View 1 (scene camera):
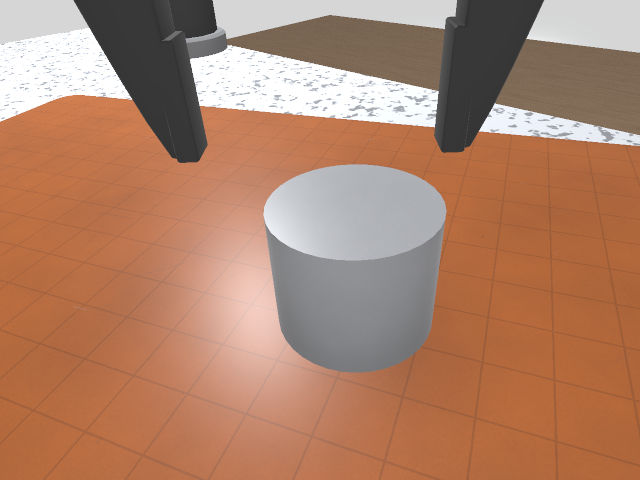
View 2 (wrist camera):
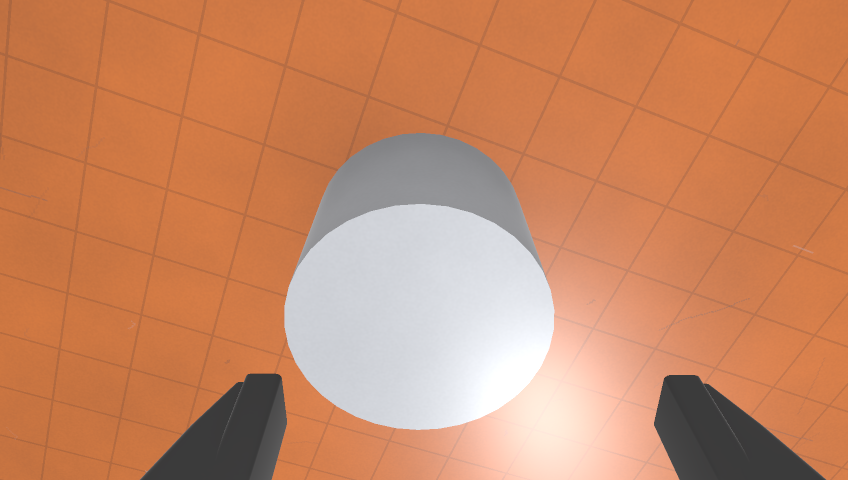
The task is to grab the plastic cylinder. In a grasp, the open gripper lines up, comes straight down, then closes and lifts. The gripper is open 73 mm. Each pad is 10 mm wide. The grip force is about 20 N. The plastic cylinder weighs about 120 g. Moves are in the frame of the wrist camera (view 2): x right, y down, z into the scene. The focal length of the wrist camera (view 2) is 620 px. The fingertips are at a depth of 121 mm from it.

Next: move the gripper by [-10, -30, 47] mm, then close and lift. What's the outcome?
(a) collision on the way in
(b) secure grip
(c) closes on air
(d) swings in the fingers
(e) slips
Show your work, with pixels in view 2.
Open fingertips: [286, 243] and [554, 245]
Their height above the table: 10 mm
Way in: clear.
The fingers overlap it by 38 mm from their tips.
Width at the pads: 58 mm
Once gripped, the pads press on it head-on.
Weight: about 120 g
Center of mass: [419, 273], 1 mm horizontally from the middle of where it's gripped
The pads can hold that.
Answer: b

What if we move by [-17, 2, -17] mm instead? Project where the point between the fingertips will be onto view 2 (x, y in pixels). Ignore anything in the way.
[376, 437]

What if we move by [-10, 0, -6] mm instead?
[421, 408]

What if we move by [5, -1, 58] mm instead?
[473, 345]
